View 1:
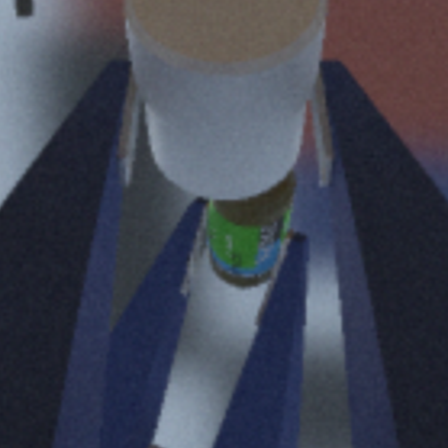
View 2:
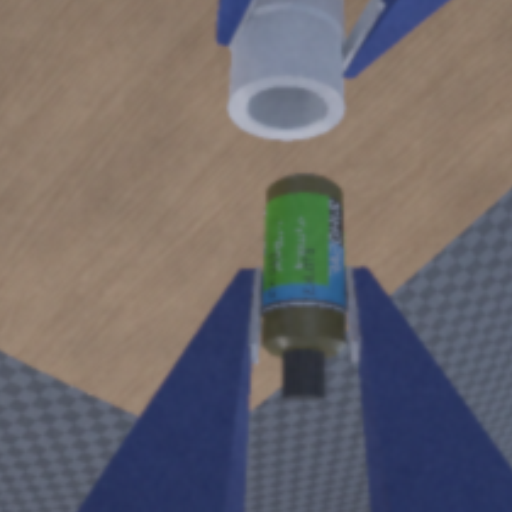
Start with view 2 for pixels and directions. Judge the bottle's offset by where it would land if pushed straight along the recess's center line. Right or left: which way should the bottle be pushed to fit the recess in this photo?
It should be pushed to the left.

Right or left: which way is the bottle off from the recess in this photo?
It's off to the right.

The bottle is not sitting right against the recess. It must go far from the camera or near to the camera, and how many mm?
Near to the camera, by 5 mm.
